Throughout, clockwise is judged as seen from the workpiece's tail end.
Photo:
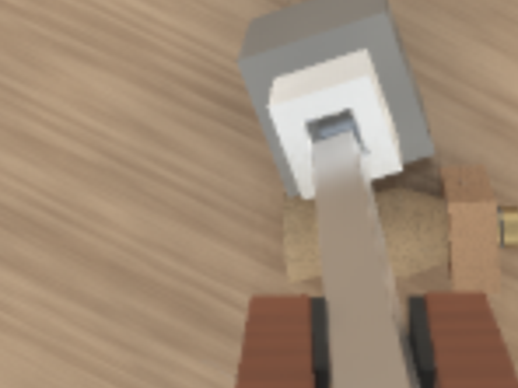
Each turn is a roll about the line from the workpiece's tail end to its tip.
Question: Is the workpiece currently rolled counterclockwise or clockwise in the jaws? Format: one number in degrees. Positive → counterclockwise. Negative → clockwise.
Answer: 19
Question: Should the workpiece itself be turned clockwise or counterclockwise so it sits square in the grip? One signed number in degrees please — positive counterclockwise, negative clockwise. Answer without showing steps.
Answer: -19
